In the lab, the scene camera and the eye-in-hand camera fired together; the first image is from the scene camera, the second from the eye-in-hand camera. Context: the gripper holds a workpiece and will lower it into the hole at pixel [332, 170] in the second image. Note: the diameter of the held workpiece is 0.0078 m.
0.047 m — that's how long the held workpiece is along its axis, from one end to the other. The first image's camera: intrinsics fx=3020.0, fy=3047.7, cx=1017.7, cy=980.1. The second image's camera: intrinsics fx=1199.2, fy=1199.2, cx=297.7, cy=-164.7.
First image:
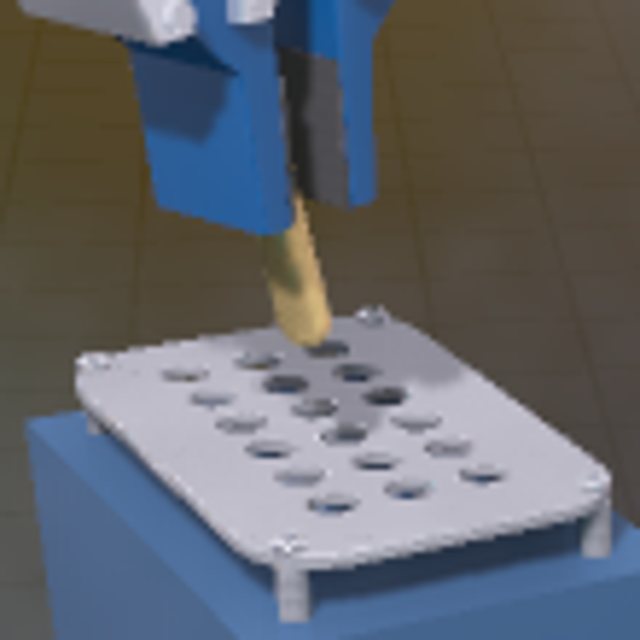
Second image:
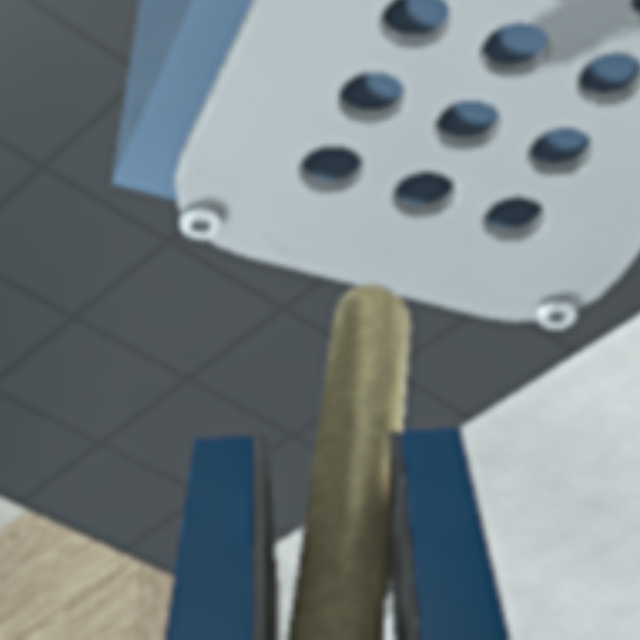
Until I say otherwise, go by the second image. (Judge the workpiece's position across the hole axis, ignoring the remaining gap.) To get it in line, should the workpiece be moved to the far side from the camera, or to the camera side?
To the far side from the camera, 5.5 mm.
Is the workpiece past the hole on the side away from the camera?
No
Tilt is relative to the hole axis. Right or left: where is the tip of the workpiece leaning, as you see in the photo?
right
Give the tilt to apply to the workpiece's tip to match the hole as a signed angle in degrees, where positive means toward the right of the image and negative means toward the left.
-9°
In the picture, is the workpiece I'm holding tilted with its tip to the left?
No
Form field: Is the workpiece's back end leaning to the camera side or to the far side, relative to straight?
The back end leans 3° to the camera side.
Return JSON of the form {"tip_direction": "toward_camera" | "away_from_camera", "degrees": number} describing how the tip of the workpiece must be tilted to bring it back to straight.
{"tip_direction": "toward_camera", "degrees": 3}
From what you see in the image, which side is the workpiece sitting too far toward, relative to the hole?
The right
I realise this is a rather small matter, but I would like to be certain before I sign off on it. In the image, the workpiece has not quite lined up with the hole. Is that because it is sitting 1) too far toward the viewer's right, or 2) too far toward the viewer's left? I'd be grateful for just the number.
1
